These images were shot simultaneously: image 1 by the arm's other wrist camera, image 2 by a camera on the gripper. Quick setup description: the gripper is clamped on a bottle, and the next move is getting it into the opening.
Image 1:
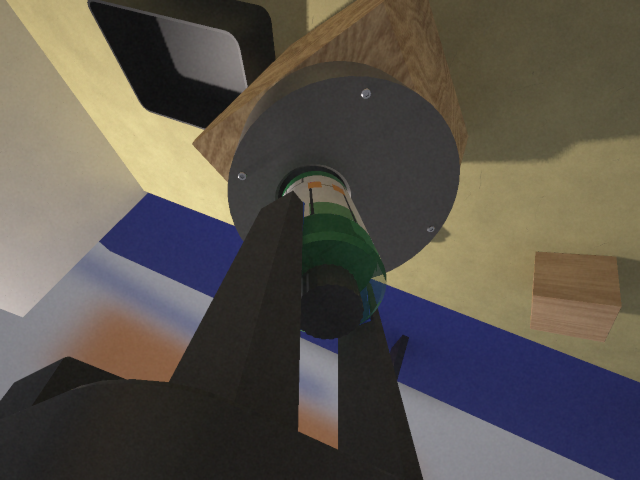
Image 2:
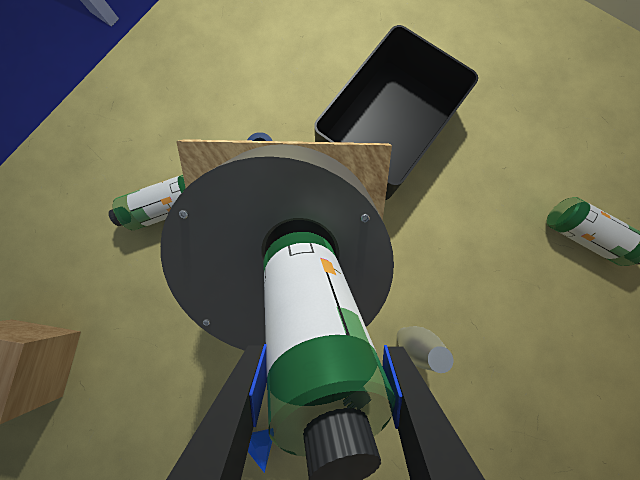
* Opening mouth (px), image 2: x=300, y=254
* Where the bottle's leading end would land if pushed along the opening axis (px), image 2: x=300, y=255
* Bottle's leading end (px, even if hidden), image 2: x=299, y=260
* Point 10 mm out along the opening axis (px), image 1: x=314, y=208
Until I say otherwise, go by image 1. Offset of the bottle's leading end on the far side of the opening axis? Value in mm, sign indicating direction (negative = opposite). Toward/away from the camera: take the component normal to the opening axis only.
-0.4
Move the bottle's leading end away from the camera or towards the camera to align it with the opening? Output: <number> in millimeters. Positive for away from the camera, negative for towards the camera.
0.4
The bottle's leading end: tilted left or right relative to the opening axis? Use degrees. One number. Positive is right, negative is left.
0
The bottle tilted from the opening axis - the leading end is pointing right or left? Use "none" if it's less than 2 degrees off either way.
none
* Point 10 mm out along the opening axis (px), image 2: x=298, y=262
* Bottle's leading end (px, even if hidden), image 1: x=315, y=204
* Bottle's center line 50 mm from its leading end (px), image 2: x=313, y=324
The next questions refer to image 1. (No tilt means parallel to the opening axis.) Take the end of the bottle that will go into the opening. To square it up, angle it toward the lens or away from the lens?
Toward the lens
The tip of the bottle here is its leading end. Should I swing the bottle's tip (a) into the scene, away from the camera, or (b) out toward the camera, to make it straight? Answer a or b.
b
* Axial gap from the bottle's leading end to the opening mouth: 6.1 mm
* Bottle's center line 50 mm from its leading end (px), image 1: x=319, y=238
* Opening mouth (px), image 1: x=313, y=200
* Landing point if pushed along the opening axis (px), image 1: x=314, y=199
